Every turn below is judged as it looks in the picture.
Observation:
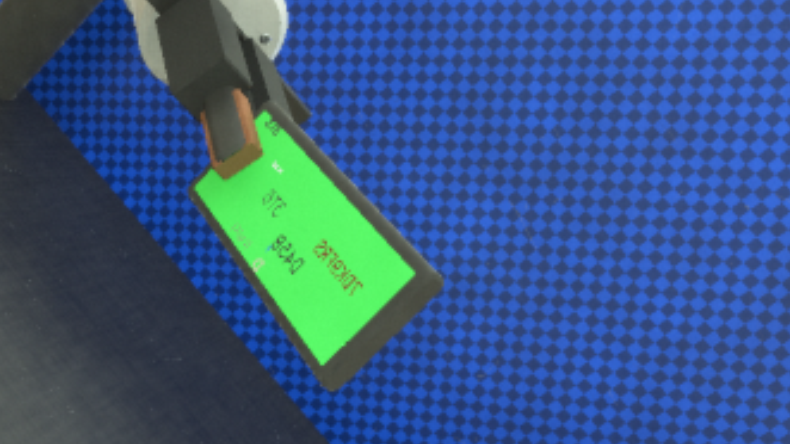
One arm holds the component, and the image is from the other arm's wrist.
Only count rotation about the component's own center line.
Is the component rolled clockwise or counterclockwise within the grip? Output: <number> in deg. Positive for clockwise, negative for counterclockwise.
-7
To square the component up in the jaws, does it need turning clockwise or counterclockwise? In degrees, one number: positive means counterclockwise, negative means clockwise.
-7
